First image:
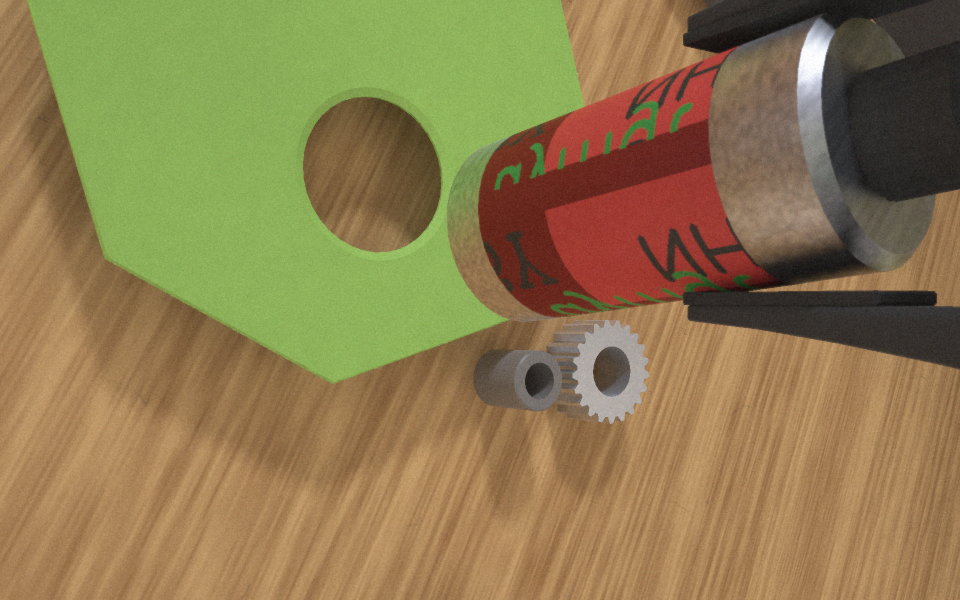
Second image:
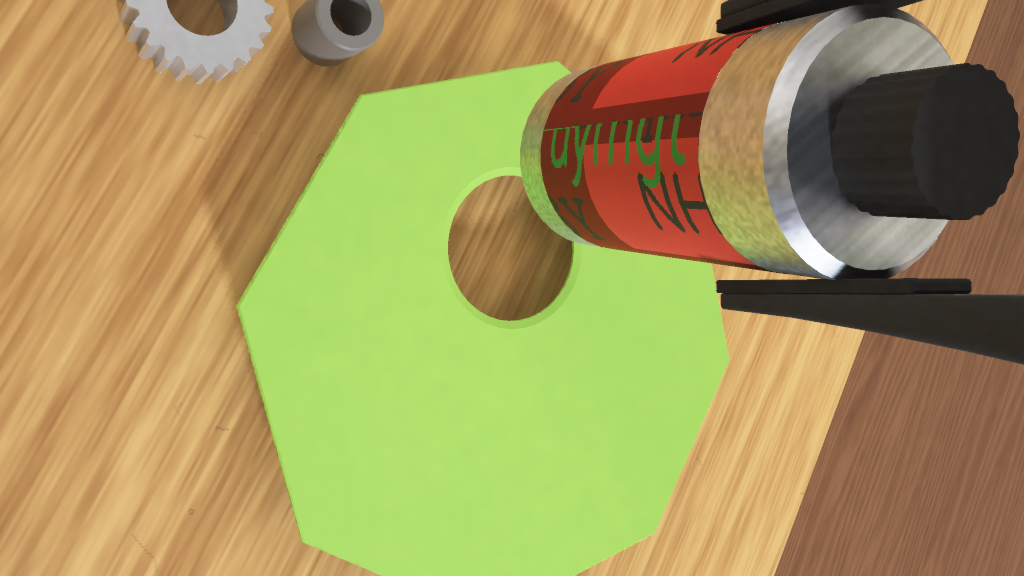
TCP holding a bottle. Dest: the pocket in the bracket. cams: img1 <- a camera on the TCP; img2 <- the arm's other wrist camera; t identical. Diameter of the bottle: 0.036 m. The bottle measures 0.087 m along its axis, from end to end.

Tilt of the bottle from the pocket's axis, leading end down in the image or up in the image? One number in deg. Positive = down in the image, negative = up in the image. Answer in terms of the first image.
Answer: 3

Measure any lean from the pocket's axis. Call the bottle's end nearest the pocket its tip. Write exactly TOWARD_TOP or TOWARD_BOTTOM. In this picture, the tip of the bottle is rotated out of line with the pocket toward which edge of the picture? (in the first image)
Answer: TOWARD_BOTTOM

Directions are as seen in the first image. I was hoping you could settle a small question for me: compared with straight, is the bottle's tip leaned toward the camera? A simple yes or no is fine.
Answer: Yes

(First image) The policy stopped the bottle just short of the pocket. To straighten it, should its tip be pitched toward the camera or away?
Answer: Its tip should be pitched away from the camera.

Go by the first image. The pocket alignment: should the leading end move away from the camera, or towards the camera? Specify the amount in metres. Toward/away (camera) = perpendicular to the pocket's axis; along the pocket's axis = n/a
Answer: towards, 0.002 m

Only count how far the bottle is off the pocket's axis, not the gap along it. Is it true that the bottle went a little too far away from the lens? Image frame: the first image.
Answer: Yes

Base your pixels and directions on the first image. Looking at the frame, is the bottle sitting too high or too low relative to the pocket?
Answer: Too low

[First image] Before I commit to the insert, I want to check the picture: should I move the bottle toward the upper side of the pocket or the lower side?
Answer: Move it toward the upper side in the picture.

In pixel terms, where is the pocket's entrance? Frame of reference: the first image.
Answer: (377, 174)

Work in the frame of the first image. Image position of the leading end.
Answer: (512, 233)

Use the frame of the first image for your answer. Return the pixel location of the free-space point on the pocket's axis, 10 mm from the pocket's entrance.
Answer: (398, 167)

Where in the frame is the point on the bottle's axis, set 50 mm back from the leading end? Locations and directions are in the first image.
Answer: (726, 177)

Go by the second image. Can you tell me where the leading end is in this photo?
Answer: (594, 158)

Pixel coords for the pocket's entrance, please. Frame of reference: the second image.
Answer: (515, 248)

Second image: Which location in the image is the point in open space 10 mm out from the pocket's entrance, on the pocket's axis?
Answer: (535, 247)

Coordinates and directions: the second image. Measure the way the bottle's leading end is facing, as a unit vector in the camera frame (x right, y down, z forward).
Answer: [-0.41, -0.12, 0.90]

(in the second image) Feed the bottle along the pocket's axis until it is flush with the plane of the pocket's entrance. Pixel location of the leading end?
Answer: (492, 175)

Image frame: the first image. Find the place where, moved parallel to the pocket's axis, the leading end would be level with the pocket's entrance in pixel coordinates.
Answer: (404, 250)

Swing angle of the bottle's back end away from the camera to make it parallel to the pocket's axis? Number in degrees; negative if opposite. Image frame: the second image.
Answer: 6

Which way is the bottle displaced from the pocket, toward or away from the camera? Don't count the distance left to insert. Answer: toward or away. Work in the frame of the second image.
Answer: toward
